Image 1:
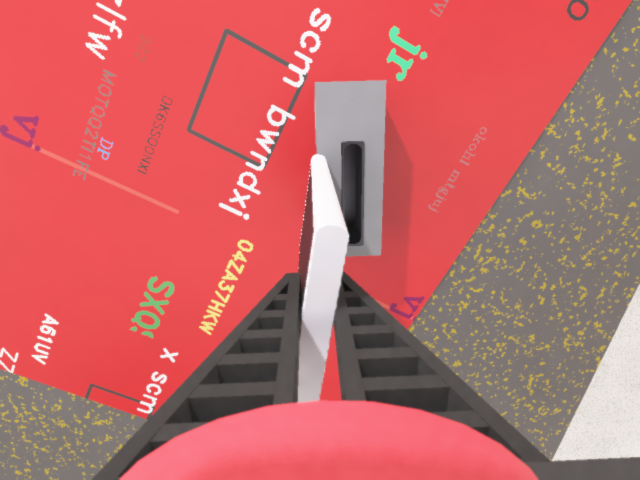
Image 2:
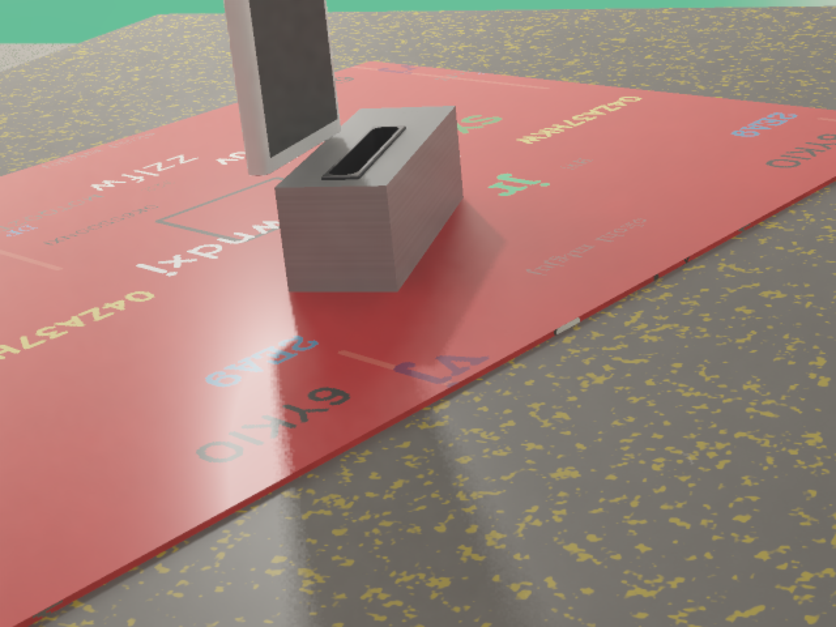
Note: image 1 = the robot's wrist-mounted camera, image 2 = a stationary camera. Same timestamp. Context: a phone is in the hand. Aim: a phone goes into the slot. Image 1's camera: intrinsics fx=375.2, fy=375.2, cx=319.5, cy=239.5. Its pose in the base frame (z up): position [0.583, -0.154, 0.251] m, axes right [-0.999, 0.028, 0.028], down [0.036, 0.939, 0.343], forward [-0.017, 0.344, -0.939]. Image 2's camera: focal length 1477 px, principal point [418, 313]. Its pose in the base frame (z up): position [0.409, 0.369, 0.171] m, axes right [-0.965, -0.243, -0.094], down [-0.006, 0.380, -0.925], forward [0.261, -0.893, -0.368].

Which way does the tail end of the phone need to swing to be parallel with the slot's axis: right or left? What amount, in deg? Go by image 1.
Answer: 0.0°

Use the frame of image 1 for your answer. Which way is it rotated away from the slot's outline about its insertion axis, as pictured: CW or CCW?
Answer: CW

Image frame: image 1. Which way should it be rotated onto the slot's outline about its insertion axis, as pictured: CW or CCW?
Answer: CCW

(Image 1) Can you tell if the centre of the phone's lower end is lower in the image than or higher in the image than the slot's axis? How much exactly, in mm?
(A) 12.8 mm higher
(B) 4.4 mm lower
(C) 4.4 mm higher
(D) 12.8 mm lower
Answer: B

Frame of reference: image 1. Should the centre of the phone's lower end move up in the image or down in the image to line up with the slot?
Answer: up

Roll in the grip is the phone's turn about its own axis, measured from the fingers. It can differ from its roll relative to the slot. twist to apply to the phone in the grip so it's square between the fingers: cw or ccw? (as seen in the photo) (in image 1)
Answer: ccw

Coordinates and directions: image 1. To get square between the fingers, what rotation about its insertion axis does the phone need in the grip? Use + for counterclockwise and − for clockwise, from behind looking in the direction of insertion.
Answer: 10.0°

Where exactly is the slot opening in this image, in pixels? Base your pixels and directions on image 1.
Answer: [352, 196]

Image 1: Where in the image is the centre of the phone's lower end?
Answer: [312, 204]

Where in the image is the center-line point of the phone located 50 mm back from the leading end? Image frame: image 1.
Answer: [313, 232]

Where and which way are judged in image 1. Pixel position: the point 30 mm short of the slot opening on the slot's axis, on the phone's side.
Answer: [359, 210]

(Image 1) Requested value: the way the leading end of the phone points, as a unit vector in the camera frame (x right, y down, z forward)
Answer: [-0.03, -0.34, 0.94]

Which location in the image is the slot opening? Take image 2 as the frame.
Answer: [365, 149]

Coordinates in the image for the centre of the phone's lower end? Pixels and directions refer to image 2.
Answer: [296, 151]

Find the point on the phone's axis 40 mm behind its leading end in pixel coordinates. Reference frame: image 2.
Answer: [281, 36]

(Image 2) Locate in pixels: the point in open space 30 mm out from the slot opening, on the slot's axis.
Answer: [356, 63]

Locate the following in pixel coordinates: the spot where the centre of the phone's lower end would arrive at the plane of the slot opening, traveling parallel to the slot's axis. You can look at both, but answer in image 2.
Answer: [296, 154]

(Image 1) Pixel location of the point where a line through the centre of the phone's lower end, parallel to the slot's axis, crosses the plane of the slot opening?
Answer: [312, 204]
